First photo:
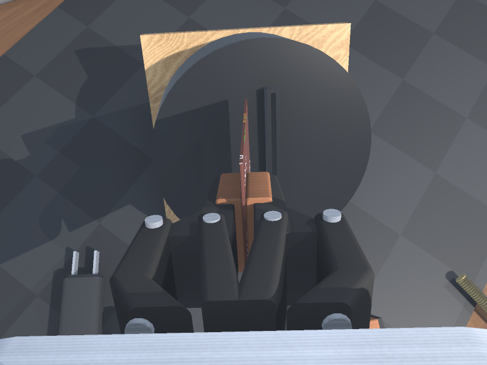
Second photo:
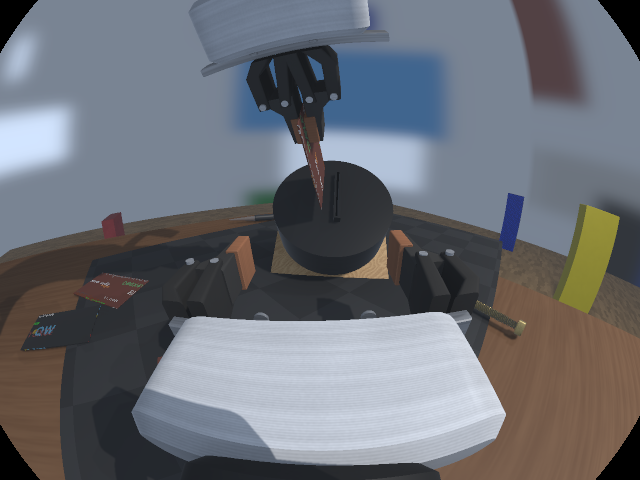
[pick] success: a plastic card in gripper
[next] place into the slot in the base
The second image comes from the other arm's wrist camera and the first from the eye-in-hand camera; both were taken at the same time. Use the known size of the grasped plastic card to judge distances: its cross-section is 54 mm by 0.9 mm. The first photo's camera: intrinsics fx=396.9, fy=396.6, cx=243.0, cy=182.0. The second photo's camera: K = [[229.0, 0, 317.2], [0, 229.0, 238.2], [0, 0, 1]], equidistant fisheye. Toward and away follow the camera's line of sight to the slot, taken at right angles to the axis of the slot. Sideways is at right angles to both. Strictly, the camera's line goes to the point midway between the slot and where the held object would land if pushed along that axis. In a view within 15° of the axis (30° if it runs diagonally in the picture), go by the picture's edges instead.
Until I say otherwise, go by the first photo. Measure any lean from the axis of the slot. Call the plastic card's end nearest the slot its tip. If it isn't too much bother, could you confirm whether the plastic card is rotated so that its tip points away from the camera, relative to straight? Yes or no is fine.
Yes

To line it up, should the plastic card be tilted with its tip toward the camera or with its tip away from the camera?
Tilt it 5° with its tip toward the camera.

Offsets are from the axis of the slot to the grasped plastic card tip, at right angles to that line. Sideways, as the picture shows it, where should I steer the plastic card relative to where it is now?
Further right

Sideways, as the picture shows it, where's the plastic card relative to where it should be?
Too far left

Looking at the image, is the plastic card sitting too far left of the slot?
Yes

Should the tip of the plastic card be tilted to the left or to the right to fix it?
The tip should be tilted to the left.
